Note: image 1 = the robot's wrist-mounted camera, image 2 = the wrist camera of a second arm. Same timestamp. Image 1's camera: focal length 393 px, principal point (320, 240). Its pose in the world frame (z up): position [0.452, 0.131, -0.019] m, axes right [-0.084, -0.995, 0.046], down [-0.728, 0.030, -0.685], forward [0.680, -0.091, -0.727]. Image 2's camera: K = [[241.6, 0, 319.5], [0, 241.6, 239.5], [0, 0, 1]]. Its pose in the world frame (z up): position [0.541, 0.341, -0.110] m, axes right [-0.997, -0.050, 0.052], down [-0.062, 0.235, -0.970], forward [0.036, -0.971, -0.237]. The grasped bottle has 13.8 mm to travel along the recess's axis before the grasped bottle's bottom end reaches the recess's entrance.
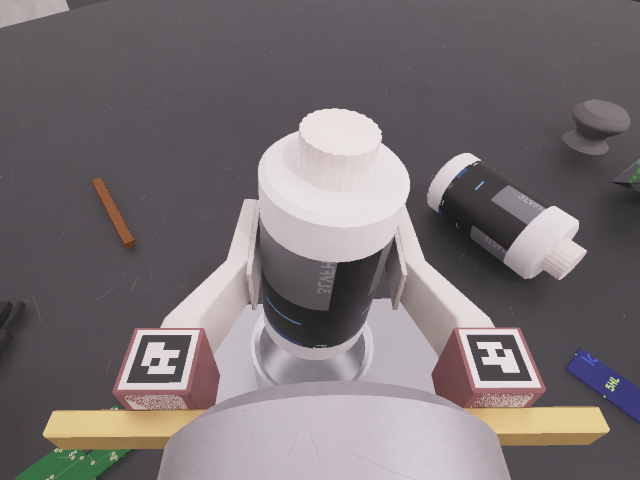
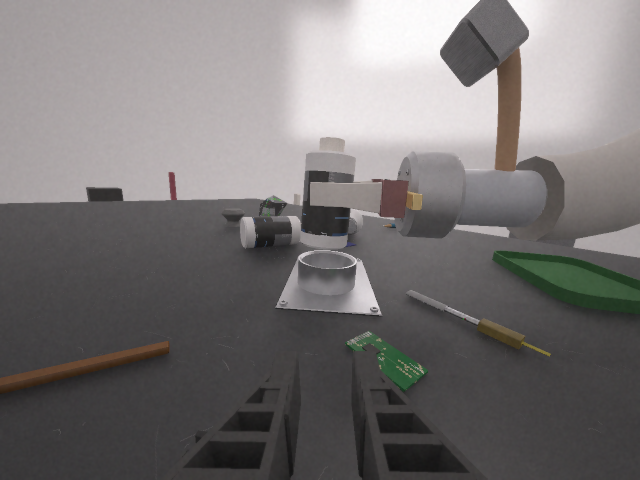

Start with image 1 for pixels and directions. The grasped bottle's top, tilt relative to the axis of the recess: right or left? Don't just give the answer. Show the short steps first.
Leading end at (313, 314)
50 mm back along its center line: (324, 239)
If it were straight, that would be at (318, 236)
The difference has a component of 6.2 px right
At about 2.87 px/mm, that's 6.2 / 2.87 = 2.2 mm
Its top leans asin(2.2 / 50) = 3° that way, so its leading end points left
=> Right
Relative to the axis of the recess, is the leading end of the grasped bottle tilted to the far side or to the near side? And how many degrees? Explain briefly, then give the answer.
If it were straight, the grasped bottle would be seen about 33° from end-on
It's seen about 31° from end-on
Its top leans 33 - 31 = 2° to the near side, so its leading end points to the far side
=> Far side, 2°
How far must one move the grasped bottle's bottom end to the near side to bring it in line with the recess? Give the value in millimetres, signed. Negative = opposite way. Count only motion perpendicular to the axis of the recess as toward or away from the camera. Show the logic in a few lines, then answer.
Image 1: leading end at (313, 314), recess at (312, 340)
Image 2: leading end at (323, 244), recess at (327, 258)
Let g be the gap along the axis, d the offset away from image 1's camera, and s the offset to the right in image 1
s ≈ -0.2 mm
In image 1 it looks 11.1 mm out along the axis: 0.48 g + 0.87 d = 11.1
In image 2 it looks 13.3 mm out along the axis: 0.95 g + 0.04 d + 0.31 s = 13.3
Solving: g = 13.8 mm, d = 5.1 mm
=> 5.1
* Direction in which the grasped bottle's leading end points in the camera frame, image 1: [-0.09, 0.66, 0.74]
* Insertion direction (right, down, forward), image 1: [-0.05, 0.68, 0.73]
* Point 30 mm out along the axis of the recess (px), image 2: (329, 227)
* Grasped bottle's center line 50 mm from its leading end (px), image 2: (328, 190)
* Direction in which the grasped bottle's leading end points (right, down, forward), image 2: [-0.08, 0.98, 0.20]
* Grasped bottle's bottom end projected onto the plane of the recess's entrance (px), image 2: (322, 258)
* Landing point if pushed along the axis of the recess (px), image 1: (312, 330)
